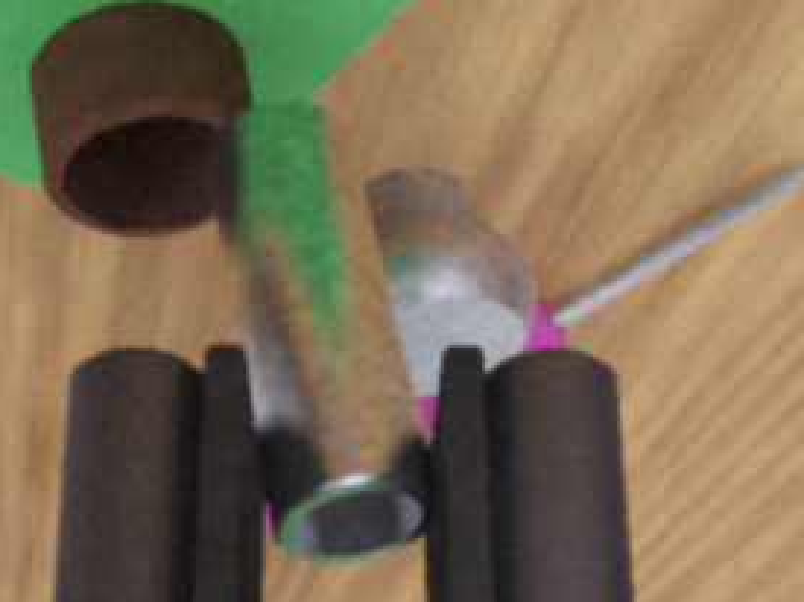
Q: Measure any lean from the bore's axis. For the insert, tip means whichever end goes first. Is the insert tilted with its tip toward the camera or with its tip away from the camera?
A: It's tilted 7° with its tip away from the camera.
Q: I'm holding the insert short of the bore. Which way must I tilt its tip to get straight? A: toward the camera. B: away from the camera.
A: A
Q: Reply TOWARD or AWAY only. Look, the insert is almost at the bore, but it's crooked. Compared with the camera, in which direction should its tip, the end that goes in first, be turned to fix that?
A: TOWARD
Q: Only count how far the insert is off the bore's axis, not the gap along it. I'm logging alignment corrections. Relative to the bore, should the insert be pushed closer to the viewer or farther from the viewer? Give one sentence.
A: It should be pushed farther from the viewer.
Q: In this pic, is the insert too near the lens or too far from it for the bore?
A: Too near
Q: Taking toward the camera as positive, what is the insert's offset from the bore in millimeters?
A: 0.9 mm
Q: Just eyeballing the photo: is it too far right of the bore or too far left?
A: It's too far right.
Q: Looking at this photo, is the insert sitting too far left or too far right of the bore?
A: It's sitting too far right.
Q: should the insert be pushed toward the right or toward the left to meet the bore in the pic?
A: toward the left
